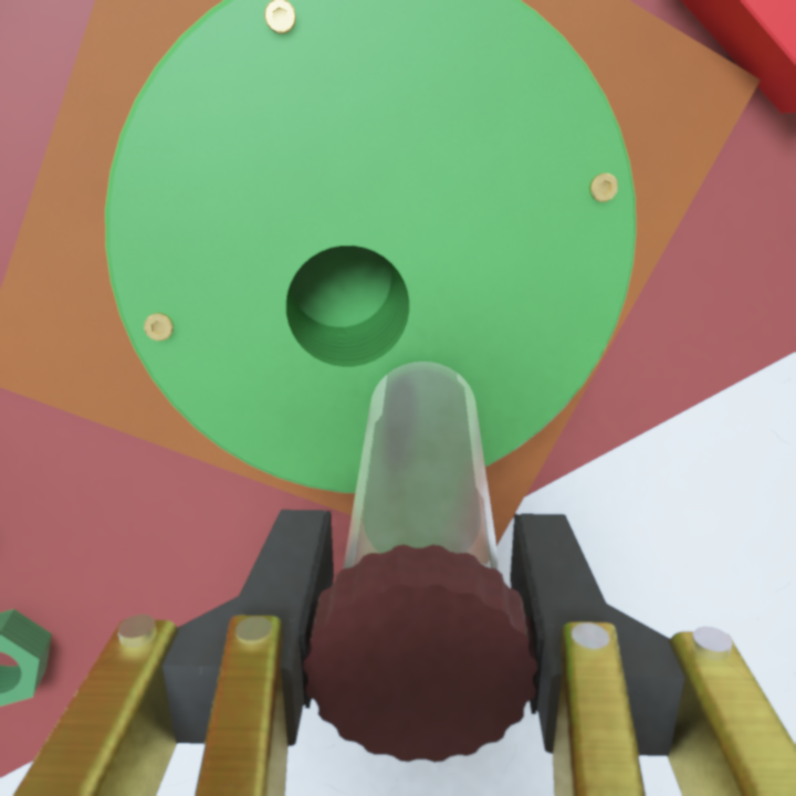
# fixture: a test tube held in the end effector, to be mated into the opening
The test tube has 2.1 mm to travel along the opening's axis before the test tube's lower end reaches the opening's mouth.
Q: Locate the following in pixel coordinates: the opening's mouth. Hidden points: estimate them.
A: (348, 307)

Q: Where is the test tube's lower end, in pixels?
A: (423, 409)

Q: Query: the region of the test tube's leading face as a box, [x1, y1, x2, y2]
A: [375, 365, 470, 450]

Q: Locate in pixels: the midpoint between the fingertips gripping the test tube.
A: (421, 545)

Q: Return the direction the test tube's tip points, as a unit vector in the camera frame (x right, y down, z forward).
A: [0.04, -0.41, 0.91]

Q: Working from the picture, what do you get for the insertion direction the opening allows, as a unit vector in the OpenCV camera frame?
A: [-0.12, -0.33, 0.94]

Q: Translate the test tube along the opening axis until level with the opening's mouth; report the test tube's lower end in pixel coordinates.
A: (421, 406)

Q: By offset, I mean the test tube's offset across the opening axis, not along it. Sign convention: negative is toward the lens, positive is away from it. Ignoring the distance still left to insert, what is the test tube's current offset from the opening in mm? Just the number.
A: 29

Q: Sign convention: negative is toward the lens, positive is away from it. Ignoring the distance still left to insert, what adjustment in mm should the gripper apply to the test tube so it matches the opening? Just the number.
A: -29

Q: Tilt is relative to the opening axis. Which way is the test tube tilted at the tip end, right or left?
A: Right

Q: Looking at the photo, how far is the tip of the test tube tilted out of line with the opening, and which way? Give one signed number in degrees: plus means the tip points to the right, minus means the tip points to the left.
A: 10°

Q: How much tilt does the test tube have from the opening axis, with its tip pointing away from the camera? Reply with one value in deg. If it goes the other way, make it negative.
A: -1

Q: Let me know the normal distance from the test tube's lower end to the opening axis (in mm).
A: 30
